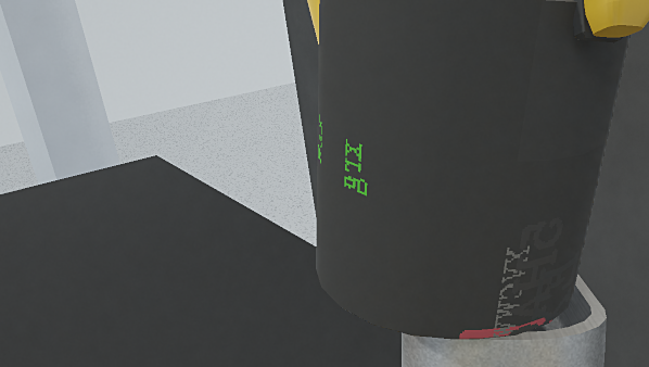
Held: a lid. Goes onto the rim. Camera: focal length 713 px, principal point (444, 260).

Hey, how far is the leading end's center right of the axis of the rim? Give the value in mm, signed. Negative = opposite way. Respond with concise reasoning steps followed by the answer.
Leading end at (435, 233), rim at (497, 288)
Gap along the axis ≈ 7.3 mm
Pushed straight on, it lands at (435, 287)
Its miss has a component of 61.8 px left
Scale that way ≈ 7.54 px/mm
Offset = 61.8 / 7.54 = 8.2 mm
=> -8.2
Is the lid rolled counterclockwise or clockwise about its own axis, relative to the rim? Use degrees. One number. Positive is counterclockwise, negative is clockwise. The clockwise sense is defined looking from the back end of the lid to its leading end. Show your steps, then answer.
Across its leading end, its midline runs from (316, 230) to (546, 235)
Matched to the rim, that would run from (318, 221) to (550, 244)
So it's rolled about 9° counterclockwise
=> 9
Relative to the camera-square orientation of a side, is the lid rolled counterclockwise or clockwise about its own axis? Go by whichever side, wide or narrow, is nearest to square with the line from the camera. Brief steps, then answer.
Across its leading end, its midline runs from (316, 230) to (546, 235)
Square to the camera, that would run from (318, 220) to (550, 245)
So it's rolled about 10° counterclockwise
=> counterclockwise
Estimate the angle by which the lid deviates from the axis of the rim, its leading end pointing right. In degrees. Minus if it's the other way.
-6
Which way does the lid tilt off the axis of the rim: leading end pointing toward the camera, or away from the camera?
away
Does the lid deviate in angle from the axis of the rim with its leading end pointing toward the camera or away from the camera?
away
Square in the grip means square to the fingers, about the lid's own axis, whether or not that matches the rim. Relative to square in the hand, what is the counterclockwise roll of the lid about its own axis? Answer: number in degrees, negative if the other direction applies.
-18
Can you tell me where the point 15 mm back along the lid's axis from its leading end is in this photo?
(446, 122)
